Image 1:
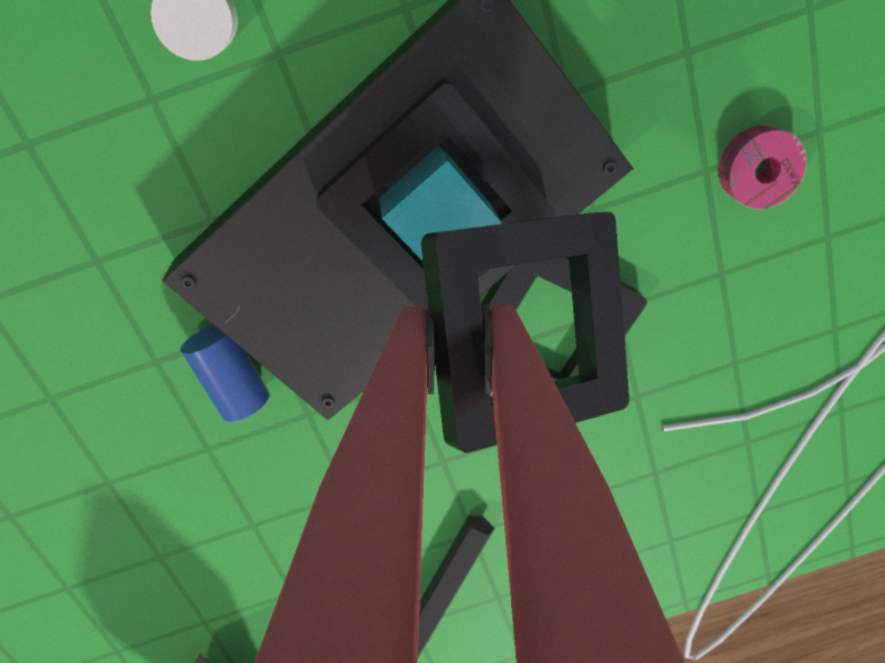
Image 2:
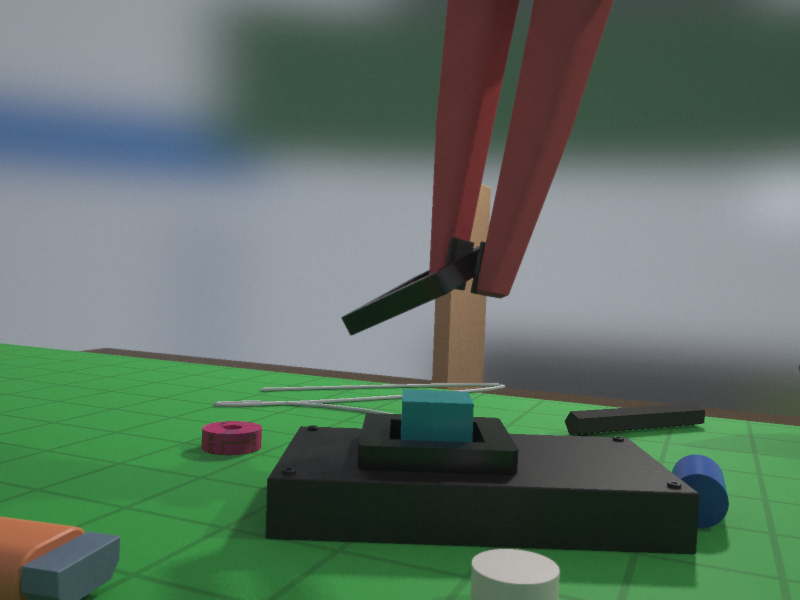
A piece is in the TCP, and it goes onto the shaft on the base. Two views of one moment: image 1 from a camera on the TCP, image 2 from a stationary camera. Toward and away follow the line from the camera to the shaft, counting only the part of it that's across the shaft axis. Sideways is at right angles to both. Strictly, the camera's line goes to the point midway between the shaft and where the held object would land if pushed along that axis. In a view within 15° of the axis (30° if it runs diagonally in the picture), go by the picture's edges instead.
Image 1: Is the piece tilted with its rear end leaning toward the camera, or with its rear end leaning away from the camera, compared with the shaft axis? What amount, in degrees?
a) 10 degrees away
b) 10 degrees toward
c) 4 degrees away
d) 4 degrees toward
b
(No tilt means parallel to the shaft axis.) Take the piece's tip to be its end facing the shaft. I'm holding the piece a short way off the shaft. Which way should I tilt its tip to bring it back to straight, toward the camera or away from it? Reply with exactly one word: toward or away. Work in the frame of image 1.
toward
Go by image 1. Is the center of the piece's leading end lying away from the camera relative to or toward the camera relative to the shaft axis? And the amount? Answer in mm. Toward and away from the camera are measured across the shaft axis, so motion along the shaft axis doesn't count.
away, 21 mm
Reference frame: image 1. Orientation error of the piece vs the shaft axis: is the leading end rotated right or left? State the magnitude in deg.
left, 27 degrees
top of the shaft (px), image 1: [442, 220]
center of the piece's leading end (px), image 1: [522, 325]
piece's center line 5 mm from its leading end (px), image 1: [534, 326]
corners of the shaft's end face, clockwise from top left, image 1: [382, 218], [447, 160], [501, 223], [438, 276]
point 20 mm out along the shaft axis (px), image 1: [452, 246]
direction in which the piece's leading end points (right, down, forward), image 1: [-0.46, -0.08, 0.88]
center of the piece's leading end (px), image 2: [433, 293]
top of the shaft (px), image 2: [436, 396]
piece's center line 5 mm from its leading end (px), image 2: [427, 281]
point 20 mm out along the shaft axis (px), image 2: [438, 337]
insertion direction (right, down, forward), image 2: [-0.04, 1.00, 0.05]
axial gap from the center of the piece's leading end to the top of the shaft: 34 mm
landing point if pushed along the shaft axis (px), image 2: [430, 385]
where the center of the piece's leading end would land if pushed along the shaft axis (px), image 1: [497, 272]
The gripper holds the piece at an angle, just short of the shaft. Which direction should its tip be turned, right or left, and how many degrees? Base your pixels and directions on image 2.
Left, 29 degrees
